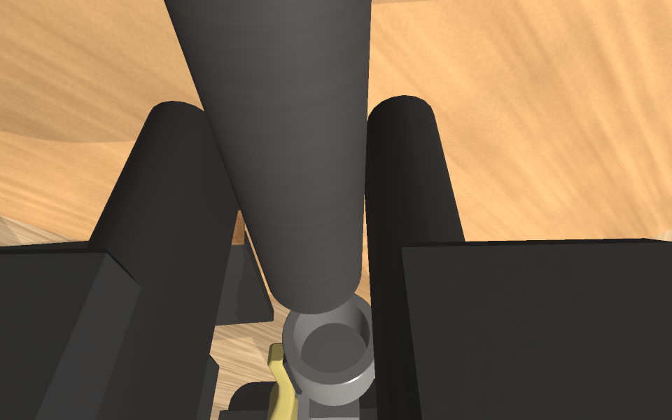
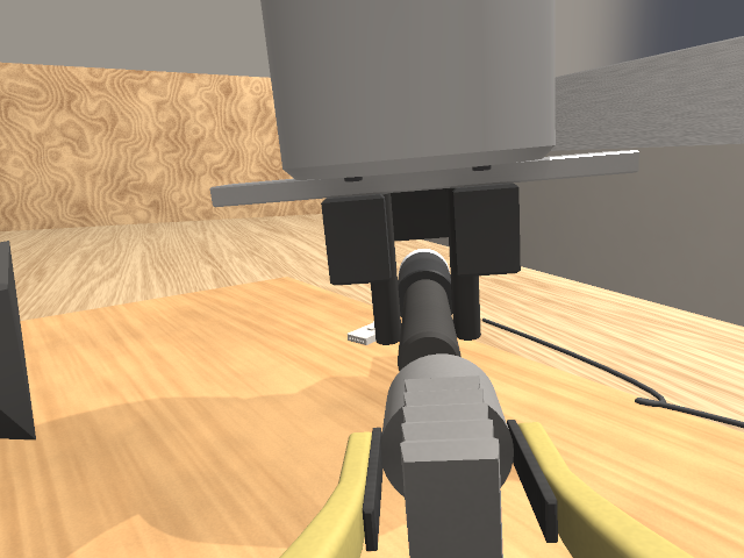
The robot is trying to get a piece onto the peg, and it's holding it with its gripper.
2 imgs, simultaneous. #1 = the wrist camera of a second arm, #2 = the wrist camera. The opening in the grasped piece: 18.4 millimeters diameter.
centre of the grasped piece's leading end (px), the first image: (331, 332)
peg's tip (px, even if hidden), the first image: (314, 272)
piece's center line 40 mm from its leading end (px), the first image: (336, 379)
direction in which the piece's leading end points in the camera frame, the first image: [-0.02, -0.63, -0.77]
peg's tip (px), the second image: (429, 363)
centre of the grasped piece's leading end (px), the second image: (441, 405)
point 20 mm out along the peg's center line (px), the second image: (431, 395)
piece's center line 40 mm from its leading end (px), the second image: (454, 537)
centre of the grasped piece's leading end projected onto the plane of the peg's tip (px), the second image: (436, 359)
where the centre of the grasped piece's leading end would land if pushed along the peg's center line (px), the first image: (325, 277)
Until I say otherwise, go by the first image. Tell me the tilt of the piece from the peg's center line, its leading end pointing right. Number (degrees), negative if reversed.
0
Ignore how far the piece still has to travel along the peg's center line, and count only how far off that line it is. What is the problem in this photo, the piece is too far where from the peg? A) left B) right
B
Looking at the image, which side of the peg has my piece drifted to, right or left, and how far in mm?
Right, 1.8 mm
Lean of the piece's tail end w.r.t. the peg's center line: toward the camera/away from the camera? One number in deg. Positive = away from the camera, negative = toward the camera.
0
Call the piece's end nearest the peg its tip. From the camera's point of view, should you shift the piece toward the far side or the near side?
The far side
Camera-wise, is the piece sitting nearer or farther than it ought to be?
nearer
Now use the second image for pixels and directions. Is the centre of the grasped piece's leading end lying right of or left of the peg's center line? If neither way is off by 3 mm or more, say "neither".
neither
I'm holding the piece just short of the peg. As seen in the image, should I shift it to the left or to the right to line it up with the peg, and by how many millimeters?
To the left, 2.0 mm
